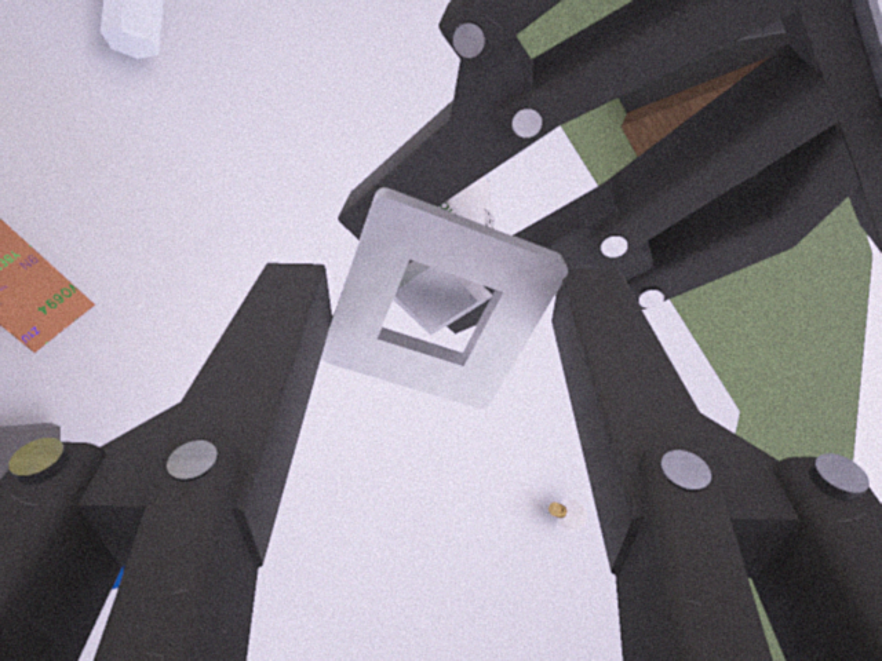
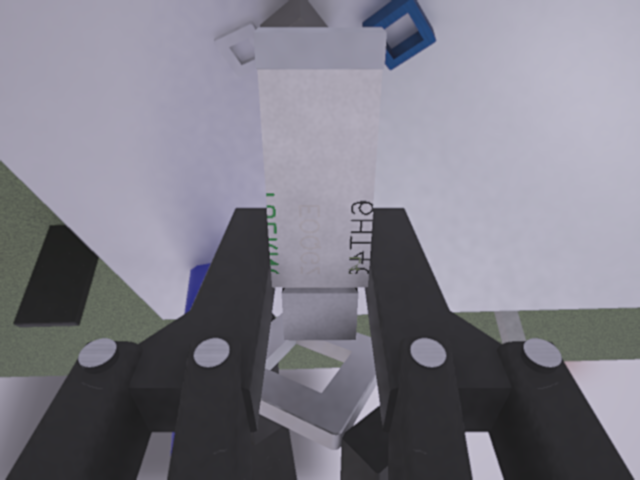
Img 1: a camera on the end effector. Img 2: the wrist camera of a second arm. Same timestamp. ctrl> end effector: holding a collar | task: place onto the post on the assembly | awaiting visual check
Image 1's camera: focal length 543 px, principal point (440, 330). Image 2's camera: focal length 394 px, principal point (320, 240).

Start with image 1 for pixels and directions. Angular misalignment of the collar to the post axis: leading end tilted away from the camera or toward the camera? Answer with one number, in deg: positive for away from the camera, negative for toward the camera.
5
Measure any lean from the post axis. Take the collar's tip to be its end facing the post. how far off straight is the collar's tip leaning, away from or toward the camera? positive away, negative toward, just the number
+5°
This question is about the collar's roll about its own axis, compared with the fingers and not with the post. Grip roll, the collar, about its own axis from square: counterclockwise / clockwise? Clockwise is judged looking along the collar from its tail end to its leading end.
Clockwise
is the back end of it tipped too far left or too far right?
right
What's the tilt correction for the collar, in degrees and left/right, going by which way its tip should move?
2° right
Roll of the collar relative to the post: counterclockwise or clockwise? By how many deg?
Counterclockwise, 29°
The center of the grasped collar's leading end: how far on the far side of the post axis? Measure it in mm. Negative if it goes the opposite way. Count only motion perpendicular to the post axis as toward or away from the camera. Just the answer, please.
-4
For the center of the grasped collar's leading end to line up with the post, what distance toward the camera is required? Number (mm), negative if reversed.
-4
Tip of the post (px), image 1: (435, 297)
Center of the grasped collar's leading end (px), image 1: (438, 303)
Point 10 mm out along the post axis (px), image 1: (434, 331)
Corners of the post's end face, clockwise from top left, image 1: (392, 293), (439, 260), (478, 301), (431, 330)
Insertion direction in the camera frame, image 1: [0.01, -0.63, 0.78]
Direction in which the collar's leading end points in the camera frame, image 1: [-0.02, -0.55, 0.83]
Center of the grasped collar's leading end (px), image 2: (307, 358)
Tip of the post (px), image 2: (319, 323)
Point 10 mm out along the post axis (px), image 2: (319, 356)
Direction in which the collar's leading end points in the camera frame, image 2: [0.05, -0.92, -0.39]
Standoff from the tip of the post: 8 mm
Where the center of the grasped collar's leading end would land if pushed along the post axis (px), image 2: (307, 332)
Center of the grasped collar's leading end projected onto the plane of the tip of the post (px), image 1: (438, 278)
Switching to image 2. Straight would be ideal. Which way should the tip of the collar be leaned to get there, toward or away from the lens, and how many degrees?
Toward the lens, 5°
